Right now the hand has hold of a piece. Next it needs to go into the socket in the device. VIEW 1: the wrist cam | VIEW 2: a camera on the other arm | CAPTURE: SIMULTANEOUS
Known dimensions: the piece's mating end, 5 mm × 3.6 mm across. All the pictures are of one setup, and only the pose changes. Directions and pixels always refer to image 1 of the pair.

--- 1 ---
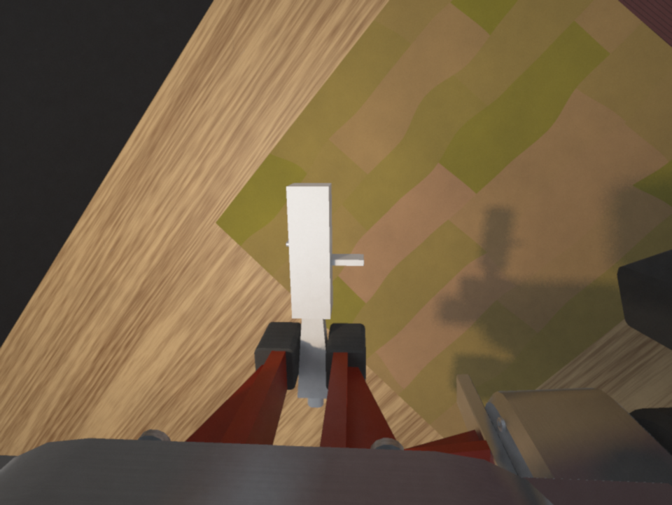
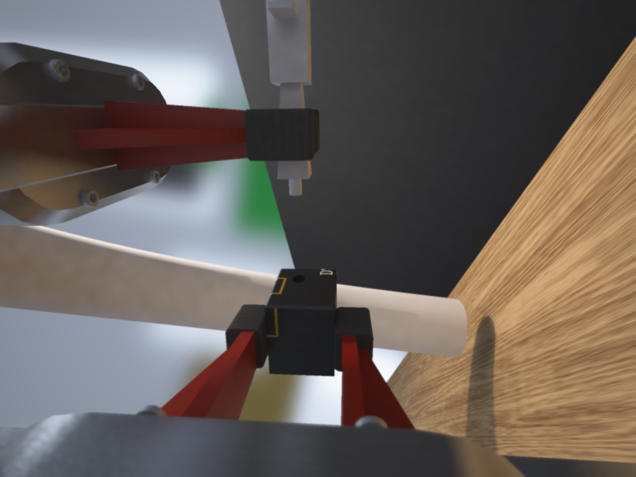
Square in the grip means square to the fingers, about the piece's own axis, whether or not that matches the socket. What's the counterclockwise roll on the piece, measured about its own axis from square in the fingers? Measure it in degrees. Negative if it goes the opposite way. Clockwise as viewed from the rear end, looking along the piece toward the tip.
0

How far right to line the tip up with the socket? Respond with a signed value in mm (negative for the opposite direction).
0.0

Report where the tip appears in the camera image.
[315, 403]

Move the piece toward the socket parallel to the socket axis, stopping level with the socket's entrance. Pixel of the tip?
[317, 479]

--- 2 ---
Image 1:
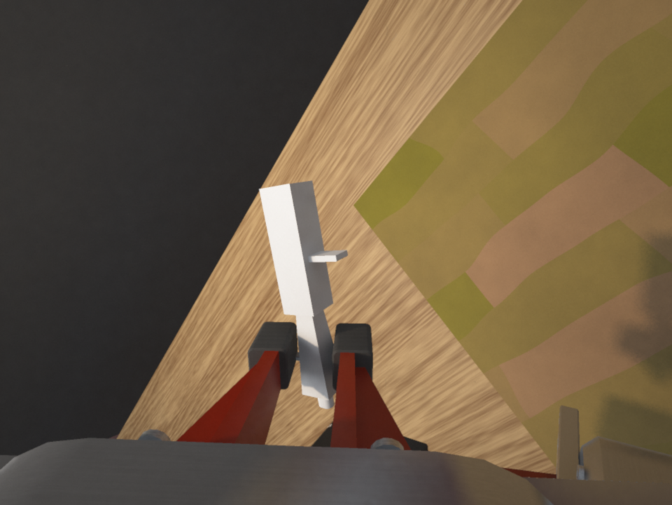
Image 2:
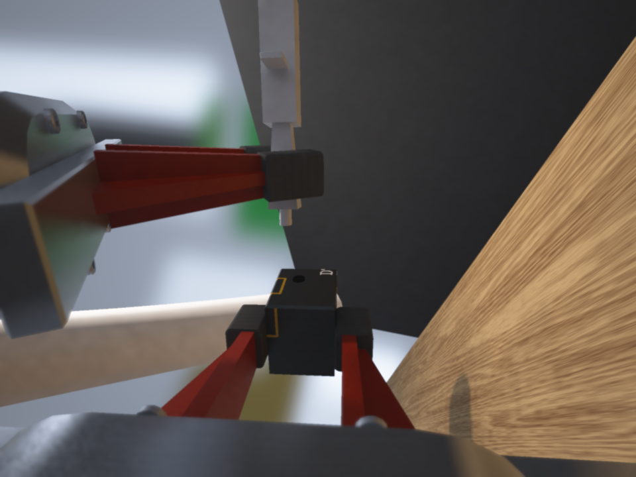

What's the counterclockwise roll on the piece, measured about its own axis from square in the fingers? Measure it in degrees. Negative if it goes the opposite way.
-29

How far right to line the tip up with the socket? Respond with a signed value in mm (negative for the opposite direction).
3.4

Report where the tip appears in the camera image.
[326, 404]

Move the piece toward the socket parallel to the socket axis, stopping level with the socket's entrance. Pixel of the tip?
[327, 454]
